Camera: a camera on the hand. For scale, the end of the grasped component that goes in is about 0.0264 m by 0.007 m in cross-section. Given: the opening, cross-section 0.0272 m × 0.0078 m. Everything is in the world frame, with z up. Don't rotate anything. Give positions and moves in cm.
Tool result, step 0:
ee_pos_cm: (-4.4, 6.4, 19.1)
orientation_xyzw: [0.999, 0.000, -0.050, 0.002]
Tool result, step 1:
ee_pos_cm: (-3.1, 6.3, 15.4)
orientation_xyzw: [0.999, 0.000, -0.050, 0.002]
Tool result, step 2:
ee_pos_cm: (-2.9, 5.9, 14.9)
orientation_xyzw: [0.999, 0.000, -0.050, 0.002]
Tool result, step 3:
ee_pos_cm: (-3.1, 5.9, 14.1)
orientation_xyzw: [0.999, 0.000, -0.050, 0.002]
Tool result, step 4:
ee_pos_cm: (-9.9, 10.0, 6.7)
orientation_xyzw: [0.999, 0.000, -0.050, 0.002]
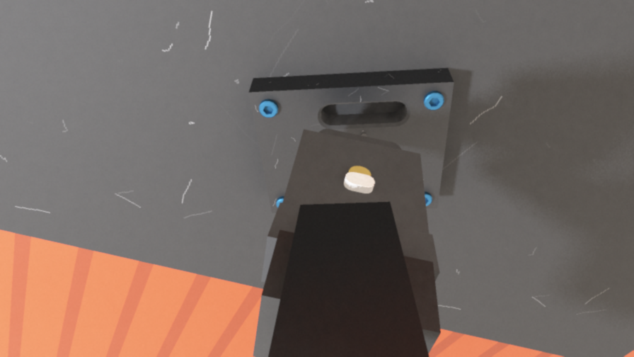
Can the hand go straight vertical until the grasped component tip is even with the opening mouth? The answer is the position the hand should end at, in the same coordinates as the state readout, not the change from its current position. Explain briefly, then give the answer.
Now at (-9.9, 10.0, 6.7)
Move by (0.0, 0.0, -1.2)
x: -9.9 + 0.0 = -9.9
y: 10.0 + 0.0 = 10.0
z: 6.7 - 1.2 = 5.5
So: (-9.9, 10.0, 5.5)

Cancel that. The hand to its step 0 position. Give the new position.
(-4.4, 6.4, 19.1)

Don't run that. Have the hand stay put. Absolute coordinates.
(-9.9, 10.0, 6.7)
